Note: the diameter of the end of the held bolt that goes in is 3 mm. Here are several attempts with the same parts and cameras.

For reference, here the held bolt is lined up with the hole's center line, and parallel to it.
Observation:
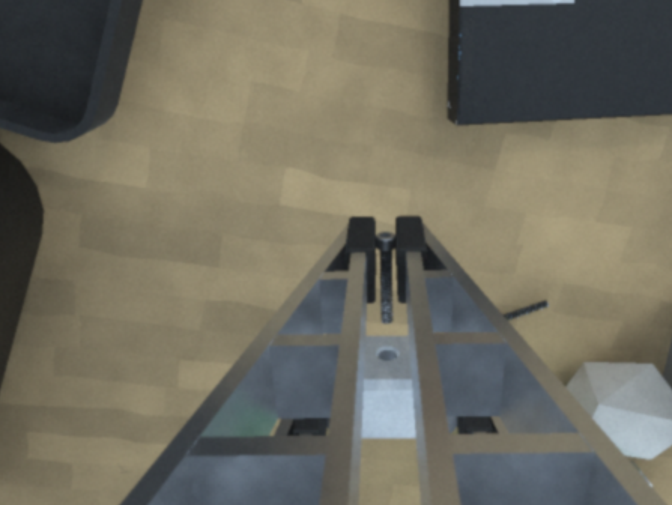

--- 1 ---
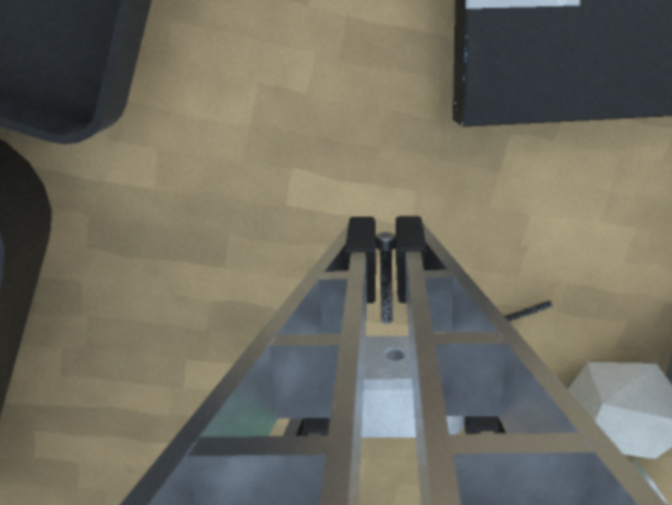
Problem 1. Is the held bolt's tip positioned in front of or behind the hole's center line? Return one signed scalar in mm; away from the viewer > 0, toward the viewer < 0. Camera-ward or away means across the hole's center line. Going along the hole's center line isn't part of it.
-0.9
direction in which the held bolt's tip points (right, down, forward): [0.02, 0.91, 0.41]
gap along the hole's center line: 10.0 mm

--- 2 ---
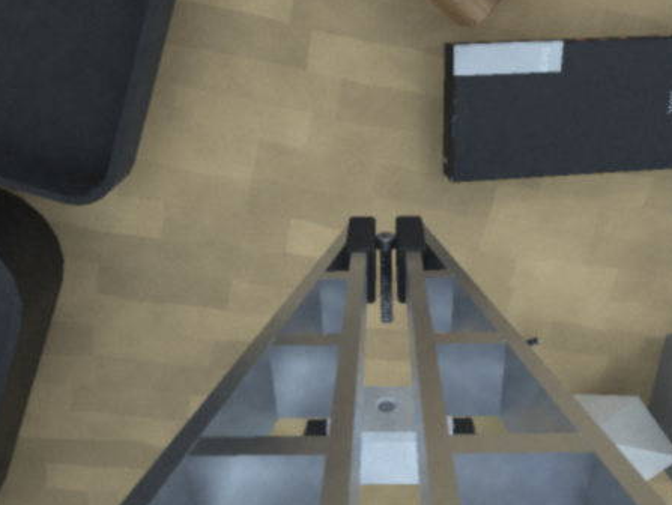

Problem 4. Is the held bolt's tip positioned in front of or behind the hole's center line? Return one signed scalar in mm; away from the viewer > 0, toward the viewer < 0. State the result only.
-3.8
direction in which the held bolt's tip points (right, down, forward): [0.02, 0.91, 0.41]
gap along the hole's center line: 28.9 mm

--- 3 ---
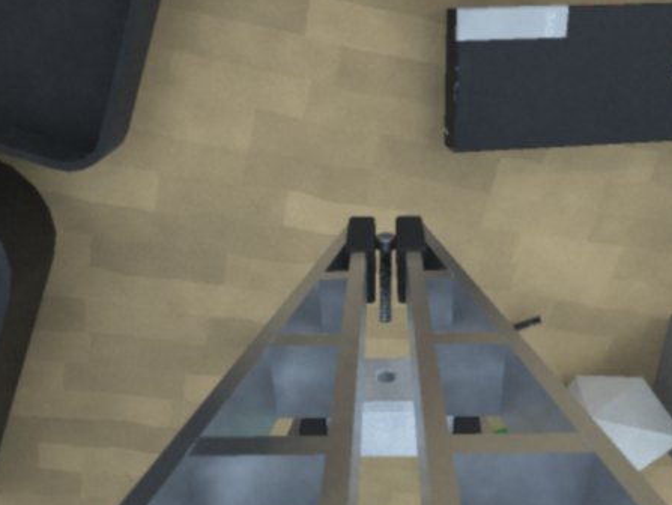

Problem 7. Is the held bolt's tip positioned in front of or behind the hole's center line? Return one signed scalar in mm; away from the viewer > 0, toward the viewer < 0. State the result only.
-3.1
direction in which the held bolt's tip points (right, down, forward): [0.00, 0.90, 0.43]
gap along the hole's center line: 18.8 mm

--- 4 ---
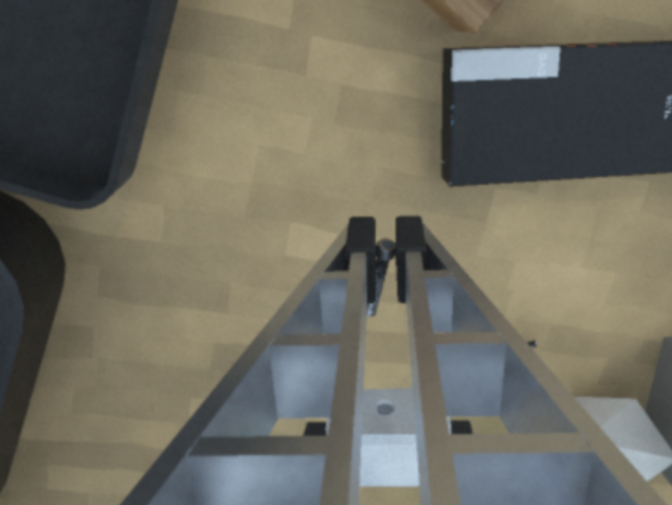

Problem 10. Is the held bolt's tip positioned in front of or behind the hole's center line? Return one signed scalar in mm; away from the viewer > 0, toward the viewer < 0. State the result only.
0.1
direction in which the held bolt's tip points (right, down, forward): [-0.18, 0.77, 0.62]
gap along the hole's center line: 29.8 mm

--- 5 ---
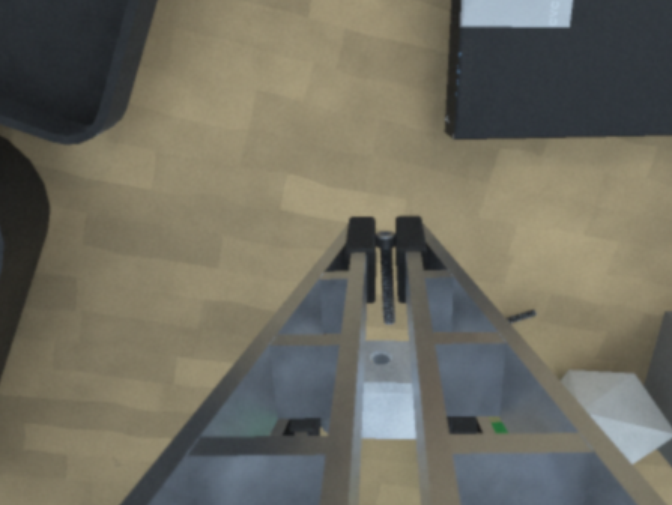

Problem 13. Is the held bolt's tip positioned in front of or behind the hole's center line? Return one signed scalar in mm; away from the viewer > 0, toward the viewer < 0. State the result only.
-5.6
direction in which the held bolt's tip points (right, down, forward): [0.05, 0.93, 0.36]
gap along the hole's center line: 14.6 mm

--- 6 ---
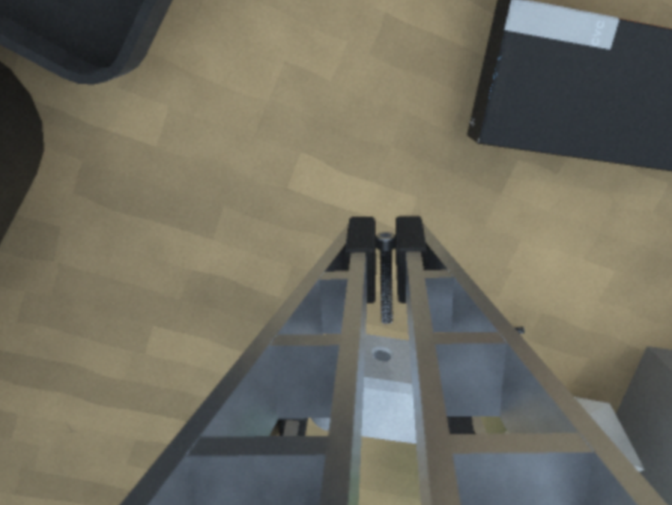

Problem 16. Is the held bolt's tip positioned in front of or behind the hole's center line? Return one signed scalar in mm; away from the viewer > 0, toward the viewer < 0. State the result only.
-0.9
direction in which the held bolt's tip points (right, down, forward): [0.02, 0.91, 0.41]
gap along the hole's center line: 10.1 mm

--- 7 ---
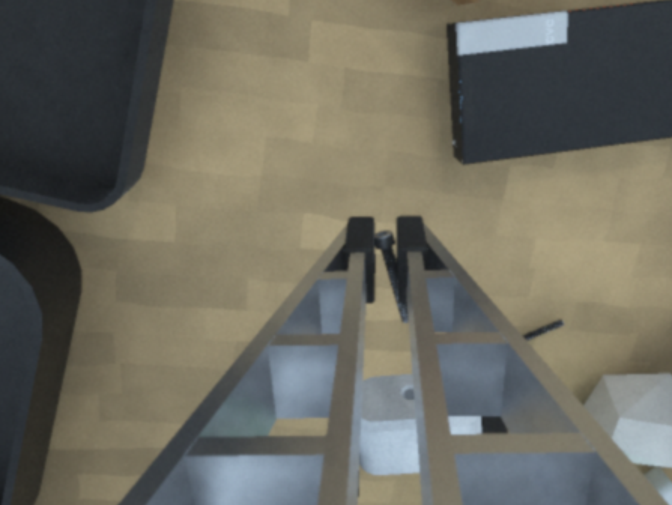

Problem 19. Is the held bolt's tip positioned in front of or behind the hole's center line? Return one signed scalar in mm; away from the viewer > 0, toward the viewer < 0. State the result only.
-4.4
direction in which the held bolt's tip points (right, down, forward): [0.27, 0.91, 0.33]
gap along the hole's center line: 25.2 mm
